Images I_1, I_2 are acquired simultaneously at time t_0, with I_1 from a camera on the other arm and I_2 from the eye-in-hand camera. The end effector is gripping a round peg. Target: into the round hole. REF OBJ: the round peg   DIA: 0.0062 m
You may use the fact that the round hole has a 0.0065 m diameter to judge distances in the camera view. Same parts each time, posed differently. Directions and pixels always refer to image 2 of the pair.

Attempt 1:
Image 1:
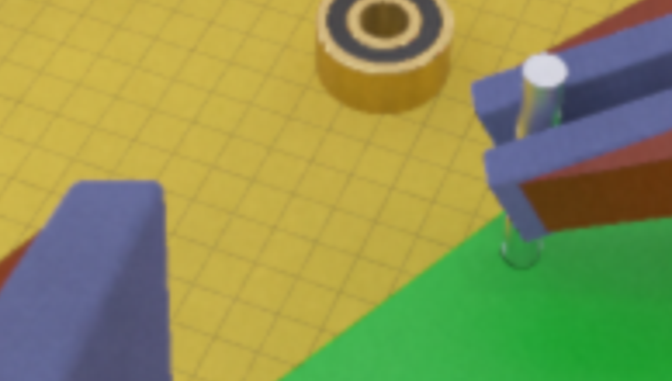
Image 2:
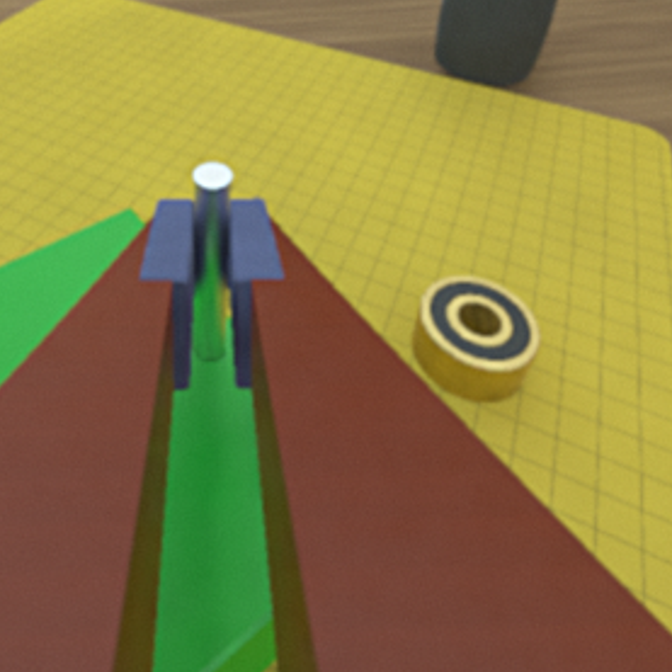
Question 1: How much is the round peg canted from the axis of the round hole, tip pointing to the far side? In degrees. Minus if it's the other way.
0

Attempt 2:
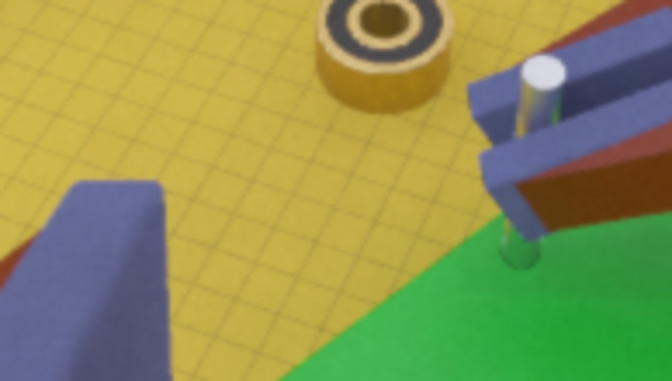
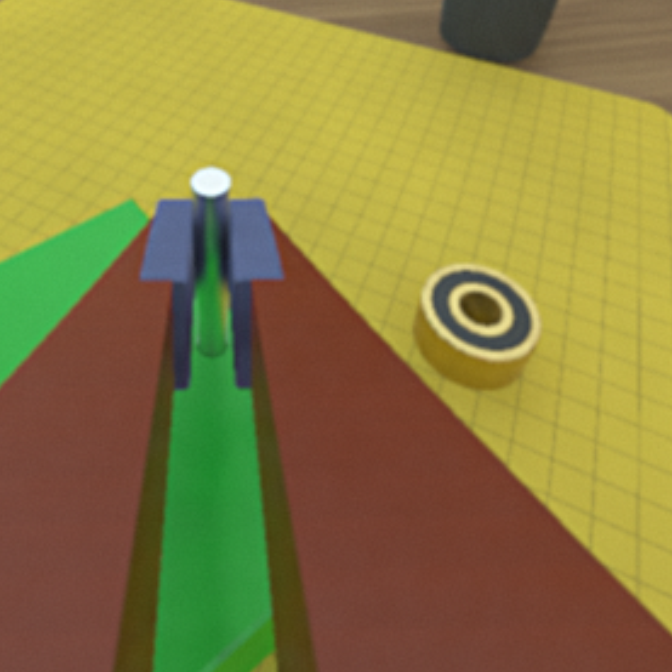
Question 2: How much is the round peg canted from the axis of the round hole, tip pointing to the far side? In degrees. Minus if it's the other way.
0
